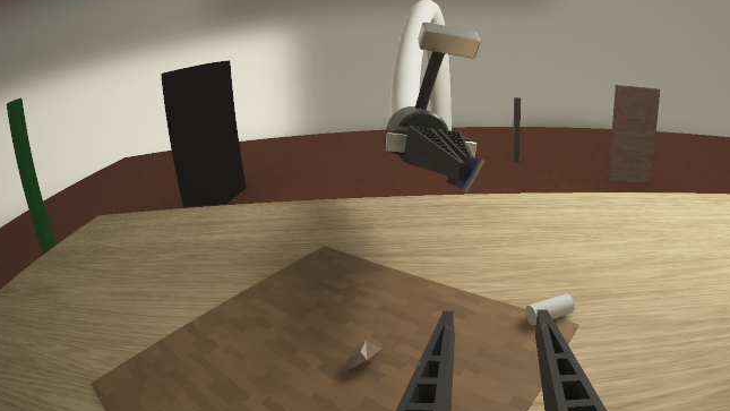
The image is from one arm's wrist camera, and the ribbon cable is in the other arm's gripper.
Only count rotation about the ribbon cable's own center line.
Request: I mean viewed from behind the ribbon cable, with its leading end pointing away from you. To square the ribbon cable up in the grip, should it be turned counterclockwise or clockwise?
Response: Clockwise

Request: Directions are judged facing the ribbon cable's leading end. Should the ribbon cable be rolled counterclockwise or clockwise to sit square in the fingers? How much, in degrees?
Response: 24° counterclockwise

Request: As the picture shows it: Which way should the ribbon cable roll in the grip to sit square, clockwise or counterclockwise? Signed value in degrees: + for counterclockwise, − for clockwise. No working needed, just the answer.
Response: 24
